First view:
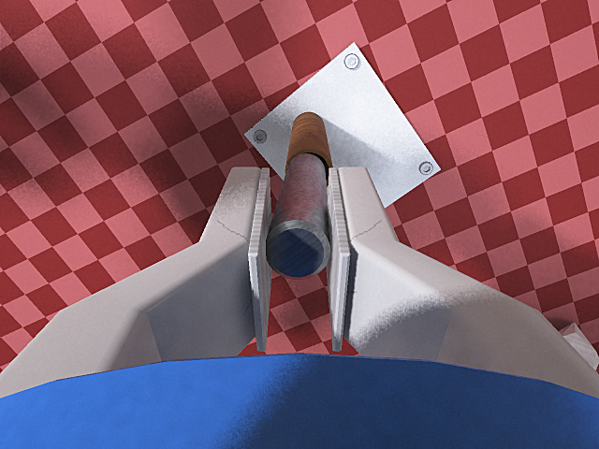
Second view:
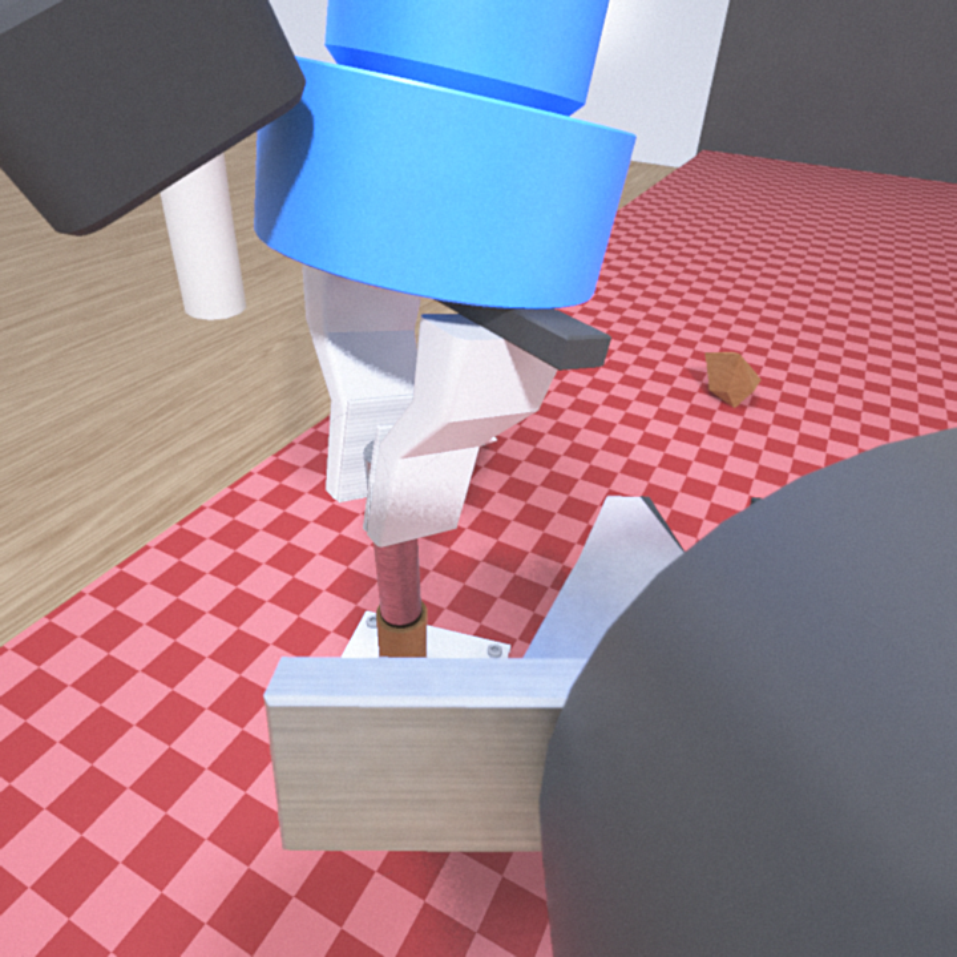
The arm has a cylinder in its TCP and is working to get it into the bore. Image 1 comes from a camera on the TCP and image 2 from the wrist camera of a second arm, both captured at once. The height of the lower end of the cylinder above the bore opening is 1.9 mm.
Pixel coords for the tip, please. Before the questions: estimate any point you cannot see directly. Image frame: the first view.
(306, 171)

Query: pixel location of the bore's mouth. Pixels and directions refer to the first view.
(309, 172)

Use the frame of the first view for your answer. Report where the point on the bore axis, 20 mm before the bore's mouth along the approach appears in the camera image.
(309, 193)

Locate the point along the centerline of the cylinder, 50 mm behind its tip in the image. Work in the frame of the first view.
(299, 232)

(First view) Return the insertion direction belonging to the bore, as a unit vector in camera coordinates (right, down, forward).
[0.02, -0.41, 0.91]

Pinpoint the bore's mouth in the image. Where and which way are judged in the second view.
(401, 612)

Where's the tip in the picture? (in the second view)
(401, 610)

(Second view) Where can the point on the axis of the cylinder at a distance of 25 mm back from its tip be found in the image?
(396, 551)

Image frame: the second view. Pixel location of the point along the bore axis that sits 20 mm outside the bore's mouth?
(400, 563)

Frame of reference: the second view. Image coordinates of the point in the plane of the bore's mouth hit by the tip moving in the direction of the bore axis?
(401, 615)

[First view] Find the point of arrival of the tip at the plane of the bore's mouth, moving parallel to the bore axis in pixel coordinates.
(306, 170)

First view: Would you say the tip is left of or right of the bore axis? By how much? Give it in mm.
Left, 1 mm

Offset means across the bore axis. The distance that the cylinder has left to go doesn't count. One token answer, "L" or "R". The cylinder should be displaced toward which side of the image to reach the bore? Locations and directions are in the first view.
R

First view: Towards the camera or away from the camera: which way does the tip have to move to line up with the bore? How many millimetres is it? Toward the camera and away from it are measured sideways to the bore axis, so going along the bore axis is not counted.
Away, 1 mm

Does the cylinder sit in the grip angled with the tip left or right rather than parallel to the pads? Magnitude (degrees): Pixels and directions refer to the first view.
Right, 2°

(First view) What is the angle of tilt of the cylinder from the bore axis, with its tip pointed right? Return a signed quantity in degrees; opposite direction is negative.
1

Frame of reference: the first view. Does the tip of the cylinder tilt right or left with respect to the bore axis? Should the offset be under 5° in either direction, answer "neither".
neither

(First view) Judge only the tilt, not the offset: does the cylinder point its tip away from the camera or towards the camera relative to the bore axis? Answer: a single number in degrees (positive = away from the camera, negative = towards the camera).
3

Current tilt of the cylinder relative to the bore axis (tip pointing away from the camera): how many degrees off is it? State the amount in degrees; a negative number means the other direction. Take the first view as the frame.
3

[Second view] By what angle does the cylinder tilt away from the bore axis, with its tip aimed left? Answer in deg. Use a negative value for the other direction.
-2

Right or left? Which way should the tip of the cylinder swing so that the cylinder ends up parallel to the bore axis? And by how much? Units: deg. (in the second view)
Left, 2°
